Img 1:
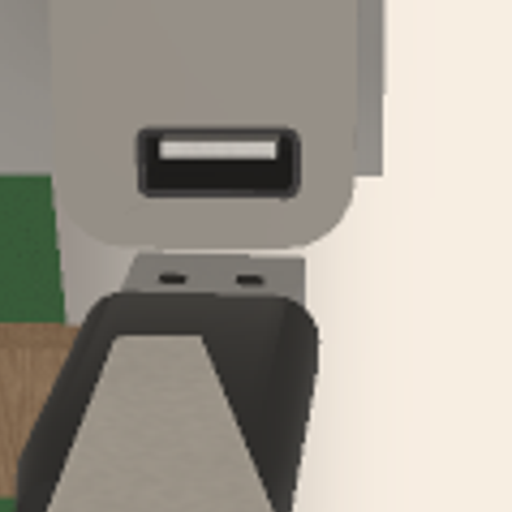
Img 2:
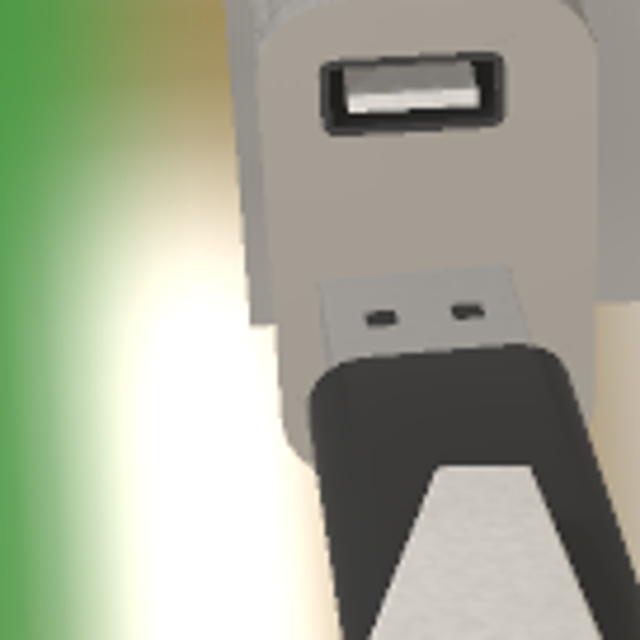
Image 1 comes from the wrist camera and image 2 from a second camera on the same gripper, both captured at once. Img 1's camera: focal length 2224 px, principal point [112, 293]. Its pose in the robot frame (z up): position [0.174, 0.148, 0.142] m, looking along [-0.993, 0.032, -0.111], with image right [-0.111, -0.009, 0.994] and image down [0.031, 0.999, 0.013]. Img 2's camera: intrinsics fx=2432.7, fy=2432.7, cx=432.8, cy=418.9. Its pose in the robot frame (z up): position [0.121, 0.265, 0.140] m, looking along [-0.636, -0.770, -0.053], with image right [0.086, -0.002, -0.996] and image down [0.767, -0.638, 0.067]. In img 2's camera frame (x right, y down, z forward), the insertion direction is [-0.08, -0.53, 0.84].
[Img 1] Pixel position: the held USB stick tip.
[220, 283]
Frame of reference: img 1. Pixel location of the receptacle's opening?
[218, 163]
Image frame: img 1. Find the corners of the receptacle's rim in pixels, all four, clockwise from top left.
[144, 135], [291, 136], [291, 190], [145, 189]
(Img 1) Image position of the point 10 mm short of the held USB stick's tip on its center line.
[204, 333]
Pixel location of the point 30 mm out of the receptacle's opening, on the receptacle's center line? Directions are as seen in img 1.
[190, 282]
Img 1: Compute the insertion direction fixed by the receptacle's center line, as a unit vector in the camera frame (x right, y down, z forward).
[0.11, -0.34, 0.94]
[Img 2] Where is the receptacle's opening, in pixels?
[412, 94]
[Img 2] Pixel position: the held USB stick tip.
[414, 301]
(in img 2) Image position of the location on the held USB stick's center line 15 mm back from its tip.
[445, 428]
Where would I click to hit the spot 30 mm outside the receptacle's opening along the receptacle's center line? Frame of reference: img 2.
[447, 294]
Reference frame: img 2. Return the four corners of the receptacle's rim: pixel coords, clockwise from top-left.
[328, 69], [494, 59], [495, 118], [331, 128]
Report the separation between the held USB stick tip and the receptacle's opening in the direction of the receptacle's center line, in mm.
30.4 mm
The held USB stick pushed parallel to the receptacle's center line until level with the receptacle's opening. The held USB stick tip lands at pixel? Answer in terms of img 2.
[383, 97]
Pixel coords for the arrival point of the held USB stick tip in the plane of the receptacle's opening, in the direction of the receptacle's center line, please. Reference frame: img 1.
[243, 162]
